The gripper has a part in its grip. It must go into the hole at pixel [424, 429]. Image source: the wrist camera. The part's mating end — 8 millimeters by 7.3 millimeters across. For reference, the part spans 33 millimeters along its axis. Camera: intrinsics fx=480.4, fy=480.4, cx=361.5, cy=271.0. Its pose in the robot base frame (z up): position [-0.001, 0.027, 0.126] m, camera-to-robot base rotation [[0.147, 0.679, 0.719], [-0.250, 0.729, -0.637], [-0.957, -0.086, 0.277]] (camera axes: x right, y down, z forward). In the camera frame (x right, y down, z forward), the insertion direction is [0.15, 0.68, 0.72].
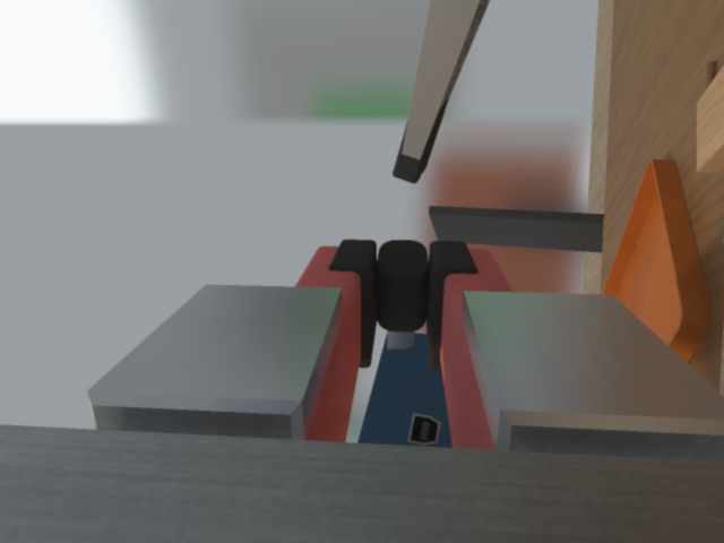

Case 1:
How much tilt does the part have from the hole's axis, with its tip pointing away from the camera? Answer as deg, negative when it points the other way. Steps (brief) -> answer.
If it were straight, the part would be seen about 36° from end-on
It's seen about 34° from end-on
Its back end leans 36 - 34 = 2° nearer to the camera, so its tip points further from the camera
Final answer: 2
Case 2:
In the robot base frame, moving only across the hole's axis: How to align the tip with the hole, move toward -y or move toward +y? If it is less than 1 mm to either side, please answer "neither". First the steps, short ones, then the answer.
Move to the right ≈ 3.3 mm, along [0.00, -0.30, -0.95]
Move further from the camera ≈ -8.7 mm, along [0.00, -0.95, 0.30]
y: 3.3 × -0.3 + -8.7 × -0.95 = 7.3 mm
Final answer: +y
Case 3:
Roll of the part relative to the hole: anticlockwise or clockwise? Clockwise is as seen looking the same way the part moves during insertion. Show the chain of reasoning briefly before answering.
Across its tip, its midline runs from [387, 337] to [413, 337]
Matched to the hole, that would run from [388, 335] to [413, 339]
So it's rolled about 10° anticlockwise
Final answer: anticlockwise
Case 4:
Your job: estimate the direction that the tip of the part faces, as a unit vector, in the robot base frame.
[0.99, 0.00, 0.10]
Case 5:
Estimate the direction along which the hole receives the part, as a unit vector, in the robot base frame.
[1.00, 0.00, 0.00]
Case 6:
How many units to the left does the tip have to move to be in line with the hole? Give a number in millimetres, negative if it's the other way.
-3.3
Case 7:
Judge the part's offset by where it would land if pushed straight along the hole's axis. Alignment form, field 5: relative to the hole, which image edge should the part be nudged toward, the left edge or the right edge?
Right edge
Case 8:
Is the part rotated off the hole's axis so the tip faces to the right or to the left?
left
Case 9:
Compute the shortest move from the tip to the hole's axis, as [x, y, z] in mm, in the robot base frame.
[0.0, 7.3, -5.8]
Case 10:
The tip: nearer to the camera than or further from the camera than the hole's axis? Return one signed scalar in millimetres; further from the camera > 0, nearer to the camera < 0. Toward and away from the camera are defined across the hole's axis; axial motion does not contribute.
8.7
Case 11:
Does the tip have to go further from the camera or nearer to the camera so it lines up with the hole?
nearer
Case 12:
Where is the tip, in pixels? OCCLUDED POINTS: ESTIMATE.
[400, 337]
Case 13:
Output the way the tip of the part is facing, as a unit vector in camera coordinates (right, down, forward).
[0.05, 0.66, 0.75]
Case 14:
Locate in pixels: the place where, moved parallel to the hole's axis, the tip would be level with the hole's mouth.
[411, 406]
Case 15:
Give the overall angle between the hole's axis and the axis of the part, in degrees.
6
